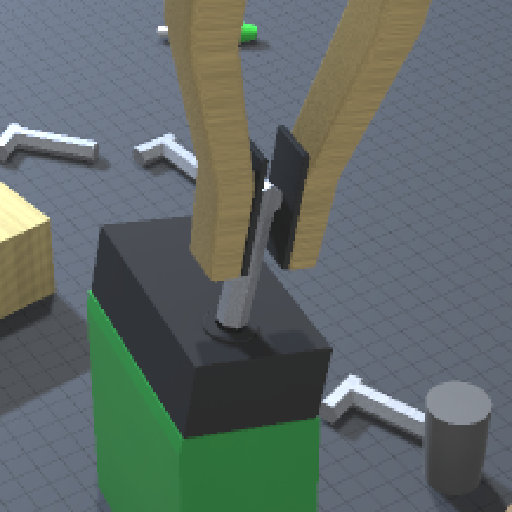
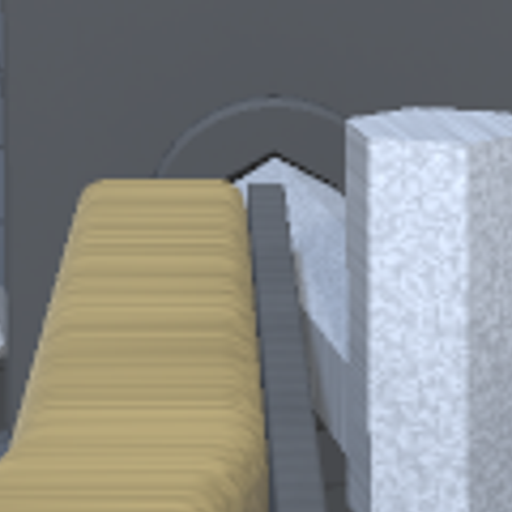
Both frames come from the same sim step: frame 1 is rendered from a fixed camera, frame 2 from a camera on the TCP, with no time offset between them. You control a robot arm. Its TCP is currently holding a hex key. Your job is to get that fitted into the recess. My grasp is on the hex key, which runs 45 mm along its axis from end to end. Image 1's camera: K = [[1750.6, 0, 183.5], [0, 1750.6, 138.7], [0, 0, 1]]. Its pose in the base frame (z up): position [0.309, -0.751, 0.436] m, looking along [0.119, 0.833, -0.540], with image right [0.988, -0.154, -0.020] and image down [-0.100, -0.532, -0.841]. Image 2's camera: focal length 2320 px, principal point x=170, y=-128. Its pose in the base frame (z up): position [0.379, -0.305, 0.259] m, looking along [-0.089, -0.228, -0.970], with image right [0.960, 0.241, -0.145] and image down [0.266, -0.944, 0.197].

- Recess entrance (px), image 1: x=230, y=324
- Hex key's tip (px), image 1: x=231, y=322
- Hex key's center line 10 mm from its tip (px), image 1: x=238, y=291
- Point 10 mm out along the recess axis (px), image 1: x=236, y=296
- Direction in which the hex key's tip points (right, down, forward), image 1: [-0.20, 0.92, 0.33]
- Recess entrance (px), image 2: x=273, y=222
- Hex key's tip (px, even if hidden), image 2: x=274, y=226
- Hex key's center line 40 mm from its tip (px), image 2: x=438, y=417
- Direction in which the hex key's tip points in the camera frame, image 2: [-0.15, -0.08, 0.99]
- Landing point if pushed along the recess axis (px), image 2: x=273, y=222
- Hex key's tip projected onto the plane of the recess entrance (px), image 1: x=230, y=324

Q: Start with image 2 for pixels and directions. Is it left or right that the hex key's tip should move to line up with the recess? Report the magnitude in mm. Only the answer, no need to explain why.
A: 0.0 mm

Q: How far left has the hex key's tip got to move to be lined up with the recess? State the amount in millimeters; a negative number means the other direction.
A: 0.0

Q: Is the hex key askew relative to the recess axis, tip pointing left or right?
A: Left

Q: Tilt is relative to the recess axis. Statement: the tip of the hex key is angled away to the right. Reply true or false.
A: false

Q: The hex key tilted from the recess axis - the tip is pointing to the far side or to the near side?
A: Far side

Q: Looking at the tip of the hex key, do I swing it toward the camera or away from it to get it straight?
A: Toward

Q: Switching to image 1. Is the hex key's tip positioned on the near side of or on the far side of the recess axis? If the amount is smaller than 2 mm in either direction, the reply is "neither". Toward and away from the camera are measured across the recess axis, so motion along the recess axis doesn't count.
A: neither

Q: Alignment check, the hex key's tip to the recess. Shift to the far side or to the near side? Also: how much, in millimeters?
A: 0.0 mm
